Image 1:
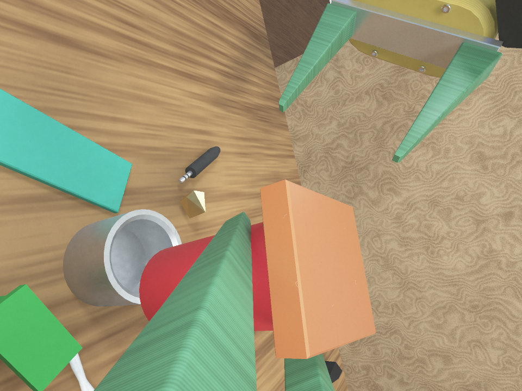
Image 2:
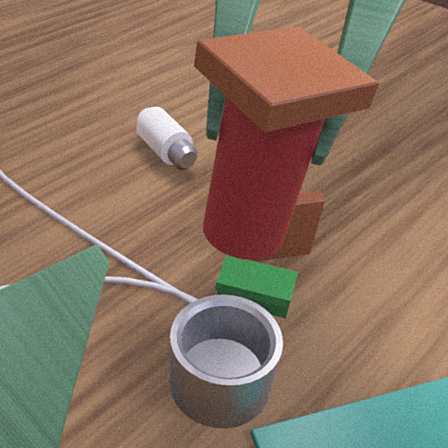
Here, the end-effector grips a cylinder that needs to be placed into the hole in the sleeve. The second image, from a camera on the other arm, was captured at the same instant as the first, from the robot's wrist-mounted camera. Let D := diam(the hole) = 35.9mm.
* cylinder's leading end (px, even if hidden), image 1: (173, 289)
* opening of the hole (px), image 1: (148, 255)
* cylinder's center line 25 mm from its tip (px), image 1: (220, 281)
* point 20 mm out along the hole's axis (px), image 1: (176, 250)
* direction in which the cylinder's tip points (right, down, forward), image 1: [-0.78, 0.26, 0.57]
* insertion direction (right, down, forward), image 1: [-0.83, 0.21, 0.52]
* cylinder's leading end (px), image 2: (242, 234)
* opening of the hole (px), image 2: (226, 336)
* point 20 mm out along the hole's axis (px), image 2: (231, 304)
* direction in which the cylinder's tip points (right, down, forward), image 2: [-0.10, 0.65, 0.75]
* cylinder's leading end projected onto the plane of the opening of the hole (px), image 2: (233, 295)
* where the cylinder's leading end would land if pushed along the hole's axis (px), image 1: (118, 293)
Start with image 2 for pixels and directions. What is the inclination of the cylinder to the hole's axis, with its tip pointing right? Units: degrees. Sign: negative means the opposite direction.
-5
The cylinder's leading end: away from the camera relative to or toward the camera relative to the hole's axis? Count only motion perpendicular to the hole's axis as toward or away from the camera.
away
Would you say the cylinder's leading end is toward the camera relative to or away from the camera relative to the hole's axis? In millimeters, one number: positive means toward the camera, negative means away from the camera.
-23
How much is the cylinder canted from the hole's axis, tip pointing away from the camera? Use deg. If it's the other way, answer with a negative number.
-1
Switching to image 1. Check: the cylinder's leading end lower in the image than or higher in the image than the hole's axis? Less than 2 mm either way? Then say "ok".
lower
